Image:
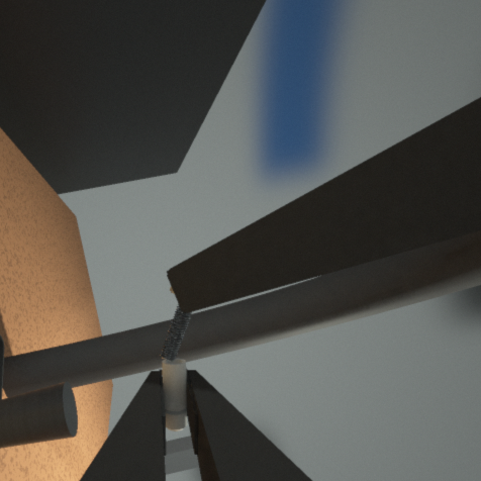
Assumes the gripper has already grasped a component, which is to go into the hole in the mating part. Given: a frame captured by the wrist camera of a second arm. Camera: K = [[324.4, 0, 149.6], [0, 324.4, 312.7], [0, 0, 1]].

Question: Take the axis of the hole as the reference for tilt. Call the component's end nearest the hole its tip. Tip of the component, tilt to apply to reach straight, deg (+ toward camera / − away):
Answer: 9°
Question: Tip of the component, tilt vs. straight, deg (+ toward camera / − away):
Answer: -9°
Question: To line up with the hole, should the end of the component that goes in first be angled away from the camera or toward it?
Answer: toward
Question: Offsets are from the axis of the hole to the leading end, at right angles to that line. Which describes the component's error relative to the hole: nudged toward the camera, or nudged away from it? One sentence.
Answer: It's nudged toward the camera.
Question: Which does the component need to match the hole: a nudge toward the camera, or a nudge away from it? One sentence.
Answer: It needs a nudge away from the camera.
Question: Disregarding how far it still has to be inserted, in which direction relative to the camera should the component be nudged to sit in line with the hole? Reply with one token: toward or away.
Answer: away
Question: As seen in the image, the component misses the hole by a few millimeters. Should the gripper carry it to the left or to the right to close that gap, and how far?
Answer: To the right, 2.4 mm
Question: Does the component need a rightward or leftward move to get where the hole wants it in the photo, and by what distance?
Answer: Rightward, 2.4 mm
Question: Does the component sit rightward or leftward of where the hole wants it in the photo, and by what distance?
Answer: Leftward, 2.4 mm
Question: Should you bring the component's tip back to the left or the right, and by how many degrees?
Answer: The right, 20°
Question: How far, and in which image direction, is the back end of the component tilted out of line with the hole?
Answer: 20° to the right
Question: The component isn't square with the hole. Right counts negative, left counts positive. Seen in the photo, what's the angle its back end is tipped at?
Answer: -20°
